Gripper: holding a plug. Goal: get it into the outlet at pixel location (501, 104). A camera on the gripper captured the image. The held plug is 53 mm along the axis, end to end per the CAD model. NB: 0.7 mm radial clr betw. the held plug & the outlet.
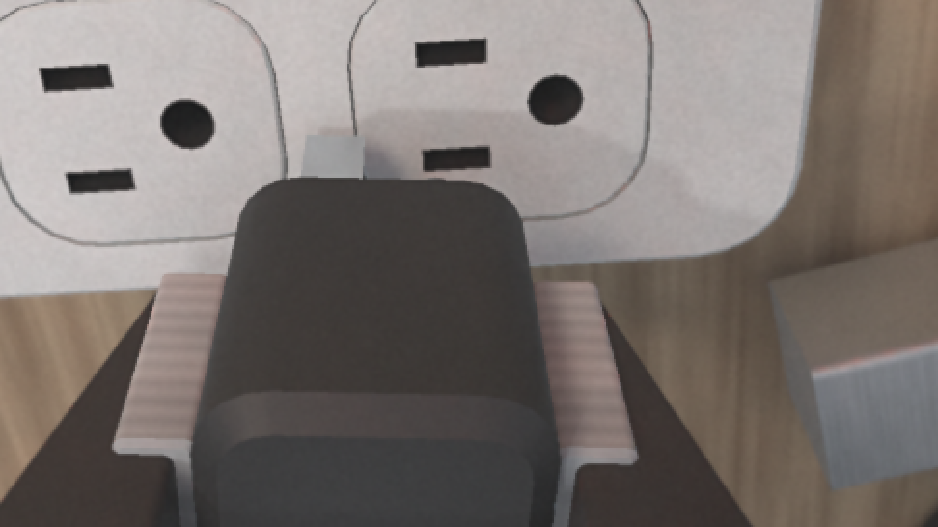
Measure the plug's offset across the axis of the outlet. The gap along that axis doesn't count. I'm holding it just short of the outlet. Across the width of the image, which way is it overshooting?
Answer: To the left.
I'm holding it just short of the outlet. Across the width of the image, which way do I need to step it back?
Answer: To the right.
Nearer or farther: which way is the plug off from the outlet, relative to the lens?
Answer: Farther
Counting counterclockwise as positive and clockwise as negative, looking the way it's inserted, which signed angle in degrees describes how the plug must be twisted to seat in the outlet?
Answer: 6°
